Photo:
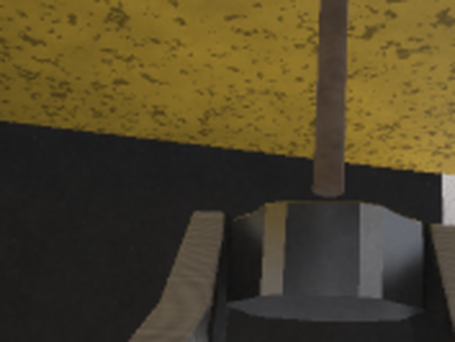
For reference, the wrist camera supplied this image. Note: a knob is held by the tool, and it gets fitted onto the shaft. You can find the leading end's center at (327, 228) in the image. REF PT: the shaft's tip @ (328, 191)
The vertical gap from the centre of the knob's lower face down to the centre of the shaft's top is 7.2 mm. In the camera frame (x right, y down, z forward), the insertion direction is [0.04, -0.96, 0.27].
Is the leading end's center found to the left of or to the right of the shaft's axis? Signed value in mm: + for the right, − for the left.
0.0
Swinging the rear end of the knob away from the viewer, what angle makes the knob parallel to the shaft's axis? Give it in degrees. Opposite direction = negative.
0
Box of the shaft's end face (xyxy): [312, 186, 343, 196]
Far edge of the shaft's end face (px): (328, 196)
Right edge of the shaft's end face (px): (343, 192)
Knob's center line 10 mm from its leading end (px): (325, 282)
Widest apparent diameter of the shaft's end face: 31 px
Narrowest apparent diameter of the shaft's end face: 10 px
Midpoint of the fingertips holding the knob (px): (323, 255)
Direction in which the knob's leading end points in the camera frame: [0.04, -0.96, 0.27]
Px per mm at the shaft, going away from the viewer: 1.8
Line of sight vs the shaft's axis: 71°
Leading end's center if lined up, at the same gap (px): (327, 228)
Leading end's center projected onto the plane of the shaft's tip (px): (328, 191)
